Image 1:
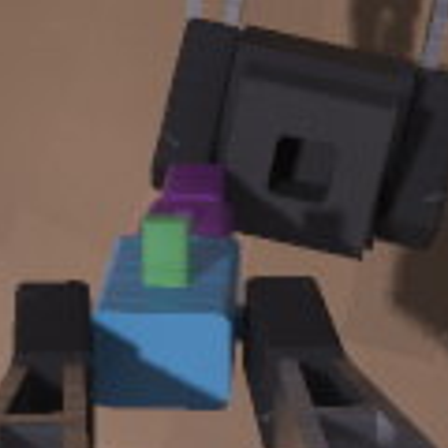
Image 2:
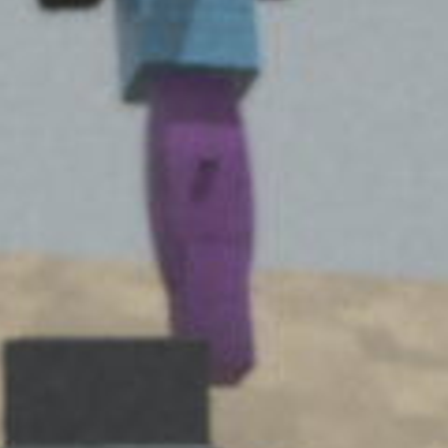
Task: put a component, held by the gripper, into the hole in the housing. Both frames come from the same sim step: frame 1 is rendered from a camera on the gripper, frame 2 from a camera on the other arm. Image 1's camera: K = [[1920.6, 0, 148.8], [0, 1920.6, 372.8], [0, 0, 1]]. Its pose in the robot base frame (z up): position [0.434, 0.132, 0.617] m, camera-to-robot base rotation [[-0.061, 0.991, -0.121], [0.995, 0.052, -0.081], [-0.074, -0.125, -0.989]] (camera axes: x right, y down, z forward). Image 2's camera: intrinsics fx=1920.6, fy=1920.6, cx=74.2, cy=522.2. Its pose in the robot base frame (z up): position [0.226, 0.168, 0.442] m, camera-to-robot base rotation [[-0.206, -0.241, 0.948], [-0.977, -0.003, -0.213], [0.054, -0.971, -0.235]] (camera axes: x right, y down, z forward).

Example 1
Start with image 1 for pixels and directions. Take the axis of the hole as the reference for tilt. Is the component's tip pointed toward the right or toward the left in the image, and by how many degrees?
Toward the left, 2°
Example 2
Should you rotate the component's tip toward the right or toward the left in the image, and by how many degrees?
Toward the right, 2°
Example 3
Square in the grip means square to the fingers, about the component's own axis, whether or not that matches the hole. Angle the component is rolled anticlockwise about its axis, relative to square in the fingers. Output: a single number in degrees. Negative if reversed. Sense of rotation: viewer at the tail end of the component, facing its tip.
0
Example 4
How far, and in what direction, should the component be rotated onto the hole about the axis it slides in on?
12 degrees clockwise
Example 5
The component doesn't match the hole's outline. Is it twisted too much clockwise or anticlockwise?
anticlockwise
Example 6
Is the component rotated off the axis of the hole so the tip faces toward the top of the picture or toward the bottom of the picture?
Up
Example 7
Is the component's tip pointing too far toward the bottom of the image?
No
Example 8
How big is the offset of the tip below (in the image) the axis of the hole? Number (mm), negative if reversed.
2.7
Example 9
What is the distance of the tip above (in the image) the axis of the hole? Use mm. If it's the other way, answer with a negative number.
-2.7
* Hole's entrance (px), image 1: (302, 170)
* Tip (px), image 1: (197, 192)
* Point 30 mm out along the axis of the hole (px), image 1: (288, 246)
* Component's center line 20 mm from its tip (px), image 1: (184, 250)
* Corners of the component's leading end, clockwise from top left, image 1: (167, 163), (226, 164), (226, 220), (168, 220)
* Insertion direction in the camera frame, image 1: [0.12, -0.33, 0.93]
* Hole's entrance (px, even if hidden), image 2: (100, 365)
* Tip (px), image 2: (214, 377)
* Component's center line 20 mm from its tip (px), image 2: (197, 171)
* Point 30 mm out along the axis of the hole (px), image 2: (92, 46)
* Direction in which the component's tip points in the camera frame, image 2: [0.06, 0.96, -0.26]
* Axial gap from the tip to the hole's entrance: 0.4 mm
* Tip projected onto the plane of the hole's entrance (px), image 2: (215, 381)
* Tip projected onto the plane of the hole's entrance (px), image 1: (197, 191)
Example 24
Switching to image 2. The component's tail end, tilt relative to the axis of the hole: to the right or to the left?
Left
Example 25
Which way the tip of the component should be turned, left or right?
It should be turned to the left.
